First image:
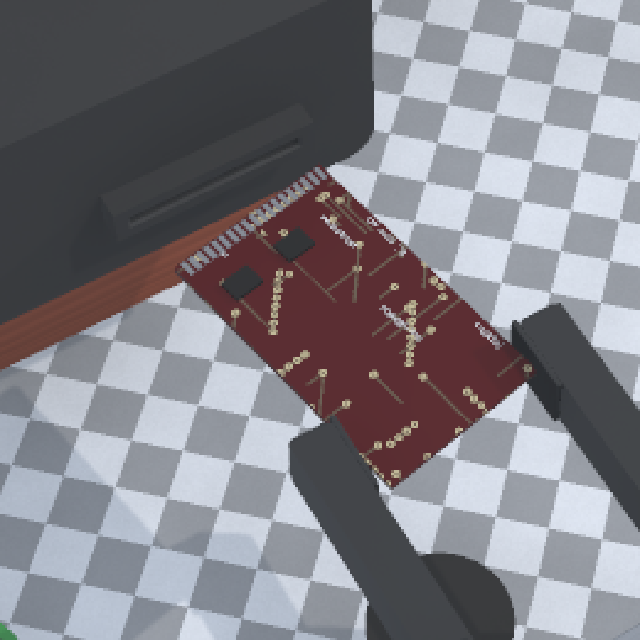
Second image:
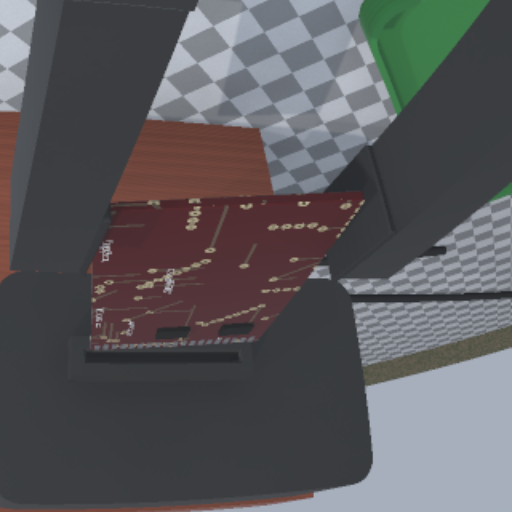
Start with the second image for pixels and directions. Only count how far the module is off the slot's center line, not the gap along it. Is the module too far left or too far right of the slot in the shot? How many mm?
Left, 1.4 mm

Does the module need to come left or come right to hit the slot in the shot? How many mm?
Right, 1.4 mm

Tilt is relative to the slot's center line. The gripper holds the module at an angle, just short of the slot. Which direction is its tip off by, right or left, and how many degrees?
Right, 11 degrees
